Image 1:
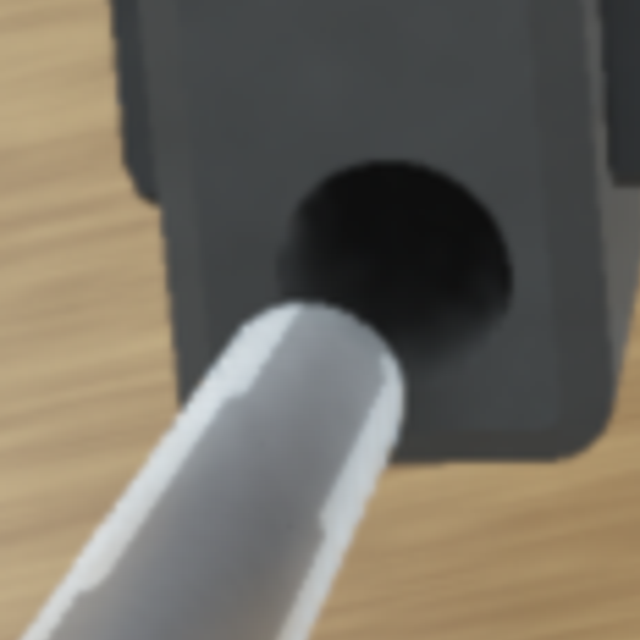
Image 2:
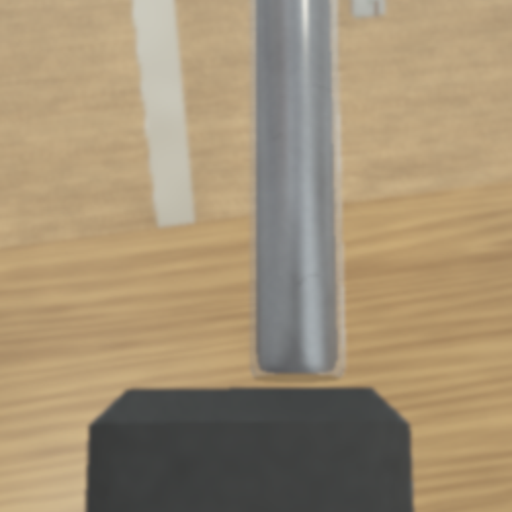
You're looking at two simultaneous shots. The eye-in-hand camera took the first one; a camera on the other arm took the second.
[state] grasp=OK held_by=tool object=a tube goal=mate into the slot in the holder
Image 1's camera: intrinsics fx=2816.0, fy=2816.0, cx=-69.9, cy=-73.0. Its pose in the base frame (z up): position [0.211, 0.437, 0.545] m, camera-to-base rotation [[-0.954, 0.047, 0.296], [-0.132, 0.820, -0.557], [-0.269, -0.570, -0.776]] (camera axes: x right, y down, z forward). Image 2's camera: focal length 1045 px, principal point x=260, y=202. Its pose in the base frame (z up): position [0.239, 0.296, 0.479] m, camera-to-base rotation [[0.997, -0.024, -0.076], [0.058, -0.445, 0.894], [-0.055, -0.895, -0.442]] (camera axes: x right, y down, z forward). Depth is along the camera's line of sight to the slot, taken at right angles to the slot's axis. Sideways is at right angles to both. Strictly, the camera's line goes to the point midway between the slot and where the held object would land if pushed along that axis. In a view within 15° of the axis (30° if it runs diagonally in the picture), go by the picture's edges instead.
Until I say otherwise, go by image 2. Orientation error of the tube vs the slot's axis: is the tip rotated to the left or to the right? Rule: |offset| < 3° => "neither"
neither
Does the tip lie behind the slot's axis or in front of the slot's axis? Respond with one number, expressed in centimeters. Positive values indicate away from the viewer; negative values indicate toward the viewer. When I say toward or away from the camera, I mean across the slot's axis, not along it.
0.46
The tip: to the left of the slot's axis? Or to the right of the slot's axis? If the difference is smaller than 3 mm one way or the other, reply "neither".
Right
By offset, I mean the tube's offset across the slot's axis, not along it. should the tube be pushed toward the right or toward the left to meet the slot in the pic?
toward the left
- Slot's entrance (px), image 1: x=393, y=274
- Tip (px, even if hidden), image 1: x=313, y=390
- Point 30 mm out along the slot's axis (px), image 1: x=291, y=460
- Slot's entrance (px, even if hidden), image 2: x=253, y=412
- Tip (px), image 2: x=297, y=378
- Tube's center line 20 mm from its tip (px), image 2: x=295, y=174
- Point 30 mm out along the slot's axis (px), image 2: x=253, y=95
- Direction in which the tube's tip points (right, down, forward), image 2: [0.00, 0.96, -0.27]
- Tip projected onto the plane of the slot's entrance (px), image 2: x=297, y=416
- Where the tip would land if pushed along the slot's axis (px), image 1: x=324, y=370
